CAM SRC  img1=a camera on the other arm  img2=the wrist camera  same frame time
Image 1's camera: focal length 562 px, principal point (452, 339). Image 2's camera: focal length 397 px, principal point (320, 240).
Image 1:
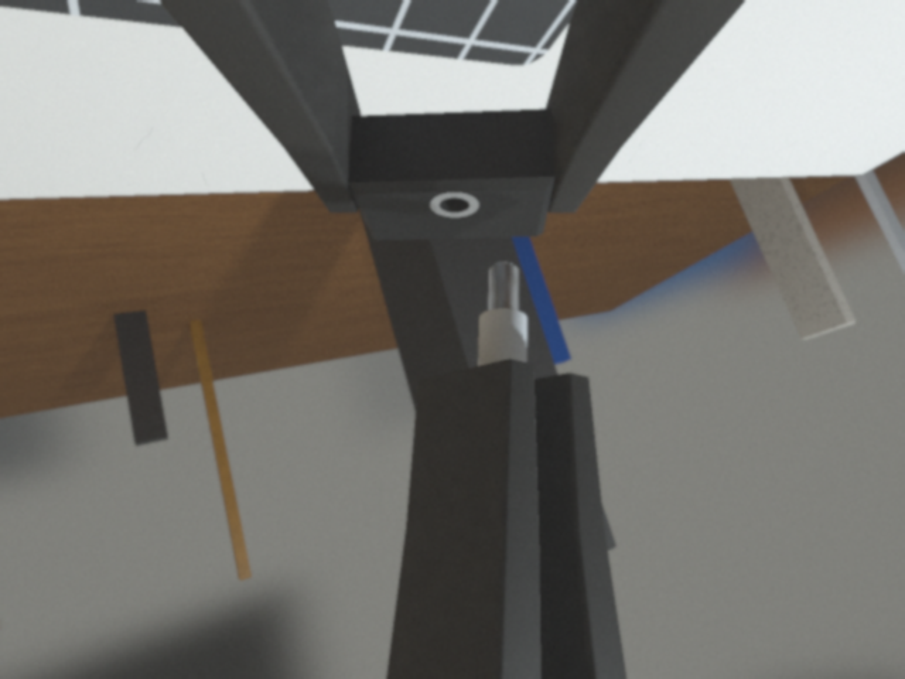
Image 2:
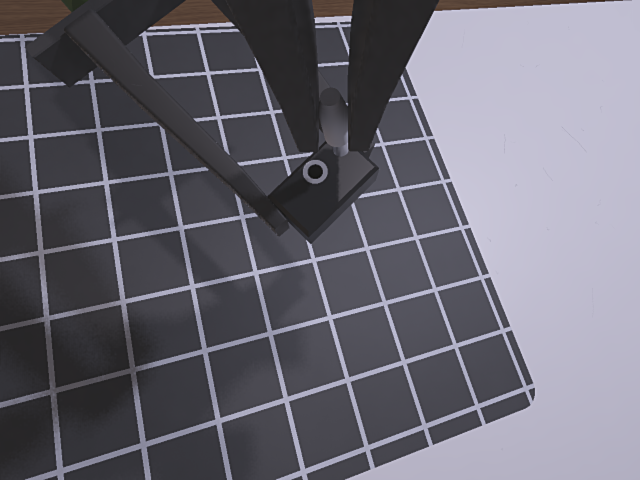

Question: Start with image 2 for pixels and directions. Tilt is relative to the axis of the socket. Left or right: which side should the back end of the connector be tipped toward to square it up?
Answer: Right
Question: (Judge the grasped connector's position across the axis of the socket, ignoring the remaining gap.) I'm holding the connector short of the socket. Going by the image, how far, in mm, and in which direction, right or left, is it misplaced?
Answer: 9.7 mm, right
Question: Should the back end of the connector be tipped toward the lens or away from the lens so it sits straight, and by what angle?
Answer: Toward the lens, 3.8°
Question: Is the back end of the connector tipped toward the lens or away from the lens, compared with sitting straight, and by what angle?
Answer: Away from the lens, 3.8°
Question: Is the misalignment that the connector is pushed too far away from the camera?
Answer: Yes
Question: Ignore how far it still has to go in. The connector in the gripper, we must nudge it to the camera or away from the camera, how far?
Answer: To the camera, 3.2 mm.
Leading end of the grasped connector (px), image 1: (503, 266)
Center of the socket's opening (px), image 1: (454, 205)
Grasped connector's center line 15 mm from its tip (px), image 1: (502, 338)
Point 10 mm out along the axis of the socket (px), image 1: (454, 253)
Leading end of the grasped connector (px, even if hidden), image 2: (341, 150)
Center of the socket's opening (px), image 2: (315, 171)
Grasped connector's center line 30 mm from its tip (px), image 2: (330, 100)
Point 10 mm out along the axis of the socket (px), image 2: (313, 161)
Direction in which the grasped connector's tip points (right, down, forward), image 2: [0.15, 0.24, 0.96]
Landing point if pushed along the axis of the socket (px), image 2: (340, 162)
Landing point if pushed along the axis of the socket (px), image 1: (502, 214)
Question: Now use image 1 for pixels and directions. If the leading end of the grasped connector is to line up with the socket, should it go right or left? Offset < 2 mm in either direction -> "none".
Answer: Left
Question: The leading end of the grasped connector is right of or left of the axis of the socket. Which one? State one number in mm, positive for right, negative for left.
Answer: 9.4
